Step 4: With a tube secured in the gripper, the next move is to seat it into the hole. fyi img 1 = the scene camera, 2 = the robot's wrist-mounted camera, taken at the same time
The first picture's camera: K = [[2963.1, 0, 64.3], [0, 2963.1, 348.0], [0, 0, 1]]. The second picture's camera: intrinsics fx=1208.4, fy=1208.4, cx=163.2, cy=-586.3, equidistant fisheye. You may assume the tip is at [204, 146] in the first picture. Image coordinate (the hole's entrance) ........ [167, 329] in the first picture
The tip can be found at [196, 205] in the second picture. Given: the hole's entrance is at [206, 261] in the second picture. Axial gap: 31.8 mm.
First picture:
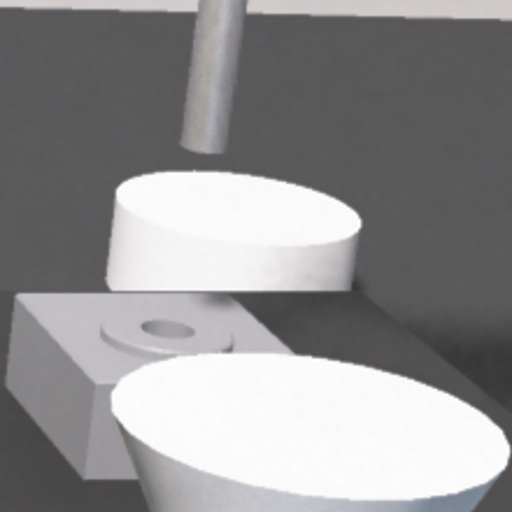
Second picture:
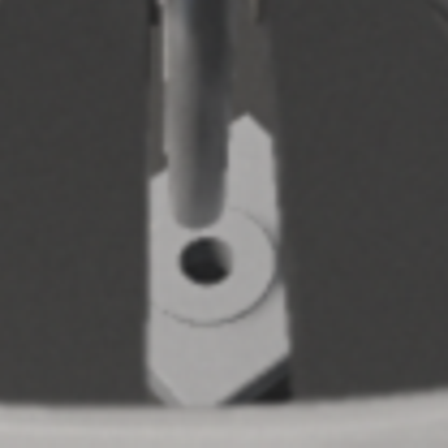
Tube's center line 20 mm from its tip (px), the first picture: [220, 23]
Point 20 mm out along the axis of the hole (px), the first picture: [182, 211]
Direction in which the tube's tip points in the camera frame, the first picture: [-0.11, 0.94, 0.33]
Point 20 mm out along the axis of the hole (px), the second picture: [208, 218]
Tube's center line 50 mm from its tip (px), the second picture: [200, 30]
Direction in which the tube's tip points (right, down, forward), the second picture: [0.01, 0.86, 0.51]
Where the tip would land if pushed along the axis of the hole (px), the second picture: [194, 276]
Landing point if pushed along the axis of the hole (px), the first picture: [179, 335]

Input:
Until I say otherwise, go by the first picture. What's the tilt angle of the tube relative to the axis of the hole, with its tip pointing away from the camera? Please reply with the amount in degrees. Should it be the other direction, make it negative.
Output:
0

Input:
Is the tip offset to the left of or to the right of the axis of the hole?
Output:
Right

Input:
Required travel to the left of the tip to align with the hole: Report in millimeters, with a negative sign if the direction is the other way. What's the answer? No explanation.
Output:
2.1

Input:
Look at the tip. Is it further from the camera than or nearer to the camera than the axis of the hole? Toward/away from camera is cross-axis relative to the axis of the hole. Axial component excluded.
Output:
Nearer
